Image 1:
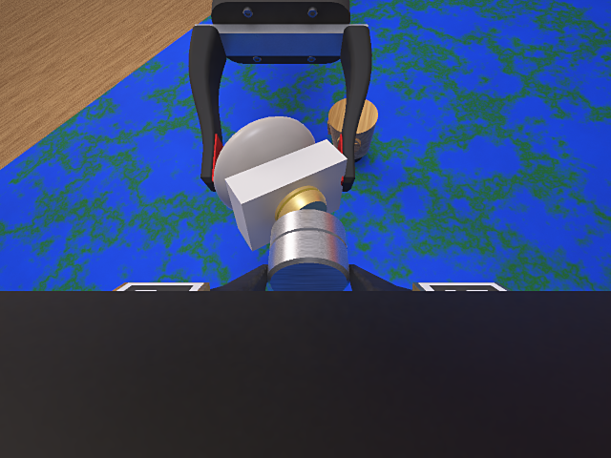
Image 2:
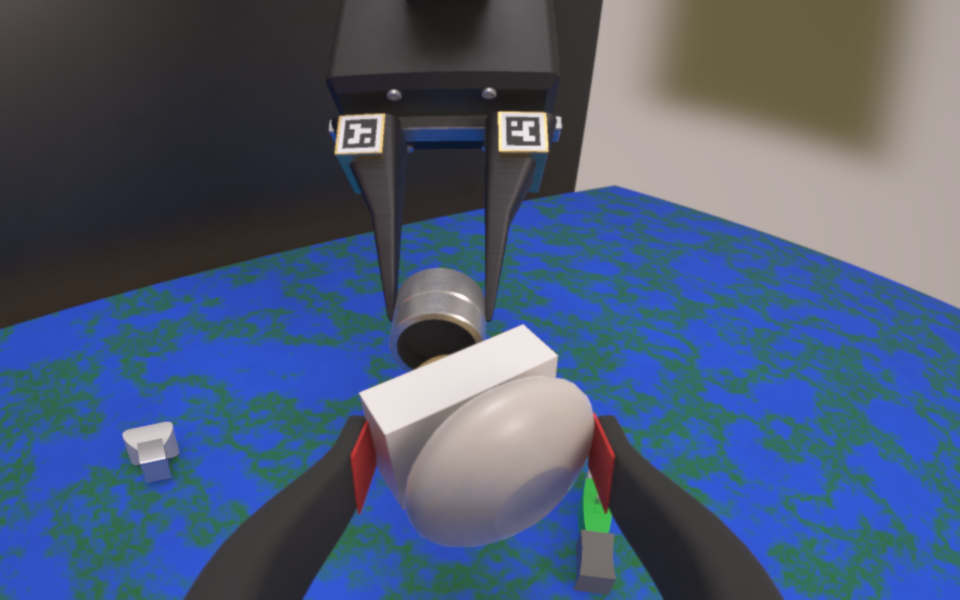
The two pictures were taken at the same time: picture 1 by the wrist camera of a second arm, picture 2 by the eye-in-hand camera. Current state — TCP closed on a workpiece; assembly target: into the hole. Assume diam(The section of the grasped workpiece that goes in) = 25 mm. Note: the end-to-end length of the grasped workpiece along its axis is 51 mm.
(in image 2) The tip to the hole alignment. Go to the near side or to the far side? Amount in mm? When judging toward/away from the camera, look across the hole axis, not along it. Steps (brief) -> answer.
Image 2: tip at (435, 383), hole at (436, 349)
Image 1: tip at (307, 219), hole at (308, 234)
Let g be the gap along the axis, d the offset away from image 2's camera, and s the offset to the right in image 2
s ≈ 0.5 mm
In image 2 it looks 10.5 mm out along the axis: 0.71 g + 0.71 d = 10.5
In image 1 it looks 6.8 mm out along the axis: 0.78 g - 0.63 d - 0.06 s = 6.8
Solving: g = 11.5 mm, d = 3.3 mm
So: Near side, 3.3 mm
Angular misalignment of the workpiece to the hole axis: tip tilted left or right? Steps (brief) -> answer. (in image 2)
Tip at (435, 383)
50 mm back along its center line: (530, 498)
If it were straight, that would be at (425, 530)
The difference has a component of 103.5 px right
At about 3.97 px/mm, that's 103.5 / 3.97 = 26.1 mm
Its rear end leans asin(26.1 / 50) = 31° that way, so its tip points left
So: Left
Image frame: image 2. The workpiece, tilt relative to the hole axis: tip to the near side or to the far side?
Far side
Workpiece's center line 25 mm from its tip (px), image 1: (280, 185)
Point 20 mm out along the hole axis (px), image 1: (307, 200)
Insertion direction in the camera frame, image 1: [0.00, 0.77, -0.64]
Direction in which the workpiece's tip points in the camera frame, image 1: [0.53, 0.68, -0.50]
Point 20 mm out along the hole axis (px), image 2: (432, 397)
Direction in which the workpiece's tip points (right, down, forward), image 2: [-0.53, -0.49, 0.69]
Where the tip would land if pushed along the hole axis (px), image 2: (437, 356)
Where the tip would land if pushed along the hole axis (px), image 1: (307, 238)
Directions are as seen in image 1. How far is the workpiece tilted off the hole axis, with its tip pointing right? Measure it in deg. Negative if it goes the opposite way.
+32
